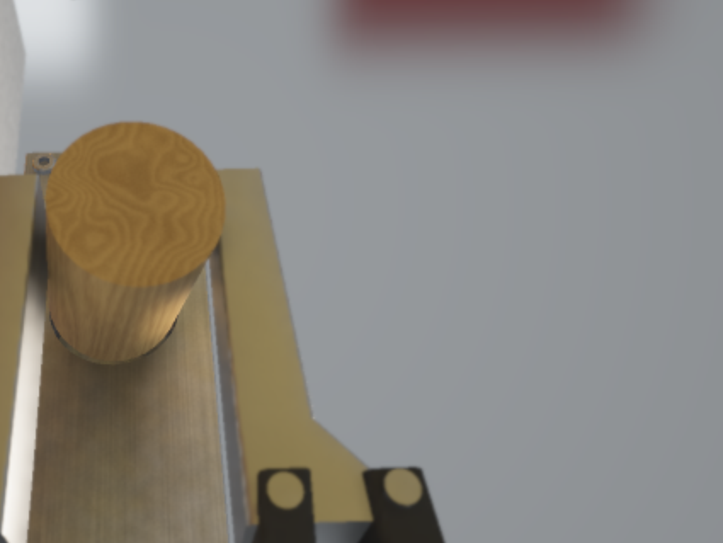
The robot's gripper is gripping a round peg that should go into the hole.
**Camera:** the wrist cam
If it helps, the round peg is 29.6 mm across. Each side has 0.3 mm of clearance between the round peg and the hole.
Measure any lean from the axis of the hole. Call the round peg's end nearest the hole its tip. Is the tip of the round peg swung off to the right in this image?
No.

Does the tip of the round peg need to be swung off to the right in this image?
Yes.

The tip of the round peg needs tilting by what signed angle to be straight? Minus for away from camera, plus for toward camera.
+16°

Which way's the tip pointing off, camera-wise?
Away from the camera.

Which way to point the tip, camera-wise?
Toward the camera.
